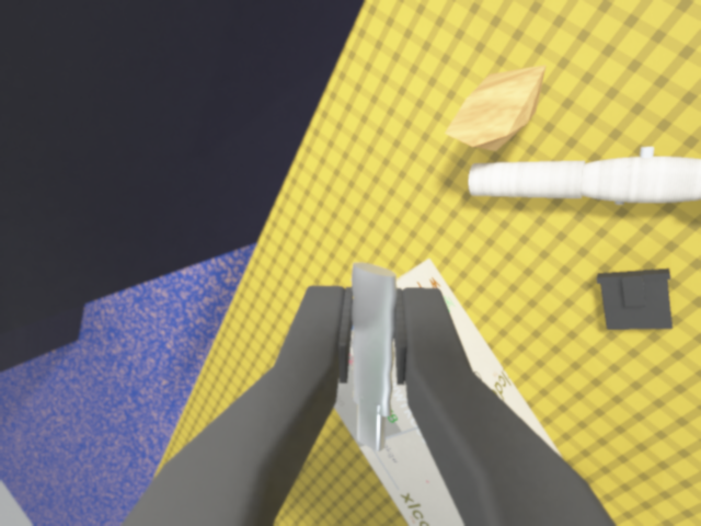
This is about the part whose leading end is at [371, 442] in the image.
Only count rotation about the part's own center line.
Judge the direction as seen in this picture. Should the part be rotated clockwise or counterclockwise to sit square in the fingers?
counterclockwise
